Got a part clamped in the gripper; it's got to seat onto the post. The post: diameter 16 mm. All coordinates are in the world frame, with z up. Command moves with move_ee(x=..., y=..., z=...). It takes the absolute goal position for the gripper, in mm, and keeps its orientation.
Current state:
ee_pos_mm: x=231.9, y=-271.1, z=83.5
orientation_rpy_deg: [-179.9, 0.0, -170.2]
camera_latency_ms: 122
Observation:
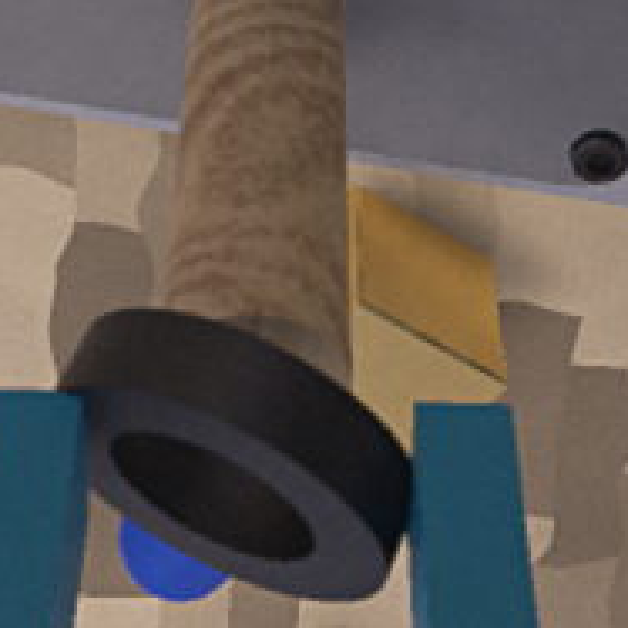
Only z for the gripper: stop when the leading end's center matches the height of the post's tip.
move_ee(x=231.9, y=-271.1, z=75.7)
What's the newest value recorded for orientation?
[-179.9, 0.0, -170.2]
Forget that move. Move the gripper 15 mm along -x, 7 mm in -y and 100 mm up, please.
move_ee(x=216.9, y=-278.1, z=183.5)
